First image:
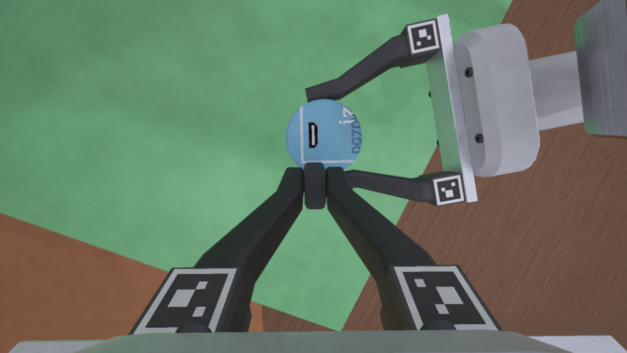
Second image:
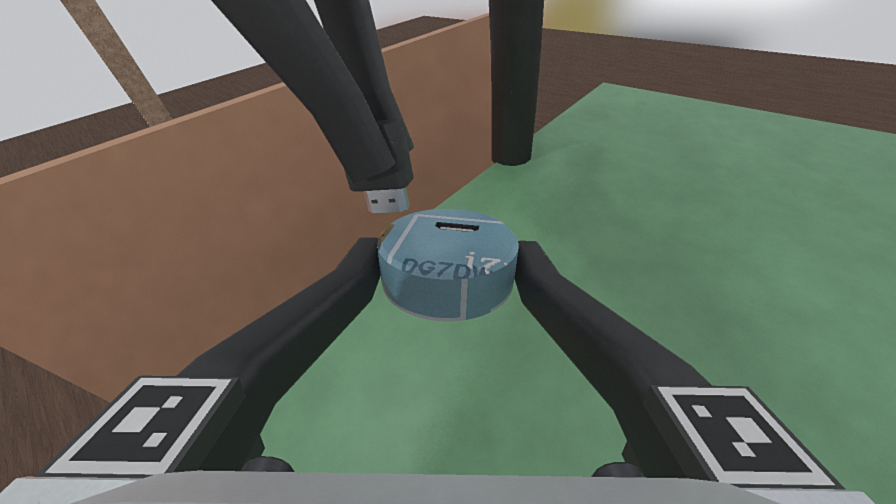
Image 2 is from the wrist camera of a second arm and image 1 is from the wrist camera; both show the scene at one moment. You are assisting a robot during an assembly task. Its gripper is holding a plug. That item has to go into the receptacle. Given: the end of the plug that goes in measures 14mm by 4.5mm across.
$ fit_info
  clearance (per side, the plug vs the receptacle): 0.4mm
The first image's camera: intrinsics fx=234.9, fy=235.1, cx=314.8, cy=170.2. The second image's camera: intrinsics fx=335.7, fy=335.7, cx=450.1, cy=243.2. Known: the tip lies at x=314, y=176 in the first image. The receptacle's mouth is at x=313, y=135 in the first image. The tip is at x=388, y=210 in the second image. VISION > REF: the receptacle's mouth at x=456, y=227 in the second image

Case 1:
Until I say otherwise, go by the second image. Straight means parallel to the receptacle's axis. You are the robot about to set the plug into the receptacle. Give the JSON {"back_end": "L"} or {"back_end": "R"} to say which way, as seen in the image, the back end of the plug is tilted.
{"back_end": "L"}
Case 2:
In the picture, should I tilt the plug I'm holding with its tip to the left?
Yes
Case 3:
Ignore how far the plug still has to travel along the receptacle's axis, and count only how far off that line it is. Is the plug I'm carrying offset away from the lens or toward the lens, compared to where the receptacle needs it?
It's offset away from the lens.
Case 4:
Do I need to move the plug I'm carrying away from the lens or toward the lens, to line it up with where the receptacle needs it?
I need to move it toward the lens.
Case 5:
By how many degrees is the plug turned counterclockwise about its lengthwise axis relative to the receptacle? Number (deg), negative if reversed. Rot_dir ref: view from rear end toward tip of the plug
0
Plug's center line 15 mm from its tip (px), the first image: x=314, y=183
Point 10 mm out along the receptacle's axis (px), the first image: x=313, y=133
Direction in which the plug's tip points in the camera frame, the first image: [-0.02, -0.20, 0.98]
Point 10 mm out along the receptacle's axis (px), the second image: x=457, y=199
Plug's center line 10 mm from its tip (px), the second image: x=381, y=182
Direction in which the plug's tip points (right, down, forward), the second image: [0.13, 0.87, 0.48]
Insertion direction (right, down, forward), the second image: [-0.01, 0.87, 0.49]
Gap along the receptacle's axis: 4 mm
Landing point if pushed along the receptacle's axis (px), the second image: x=389, y=220
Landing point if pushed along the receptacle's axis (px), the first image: x=314, y=175
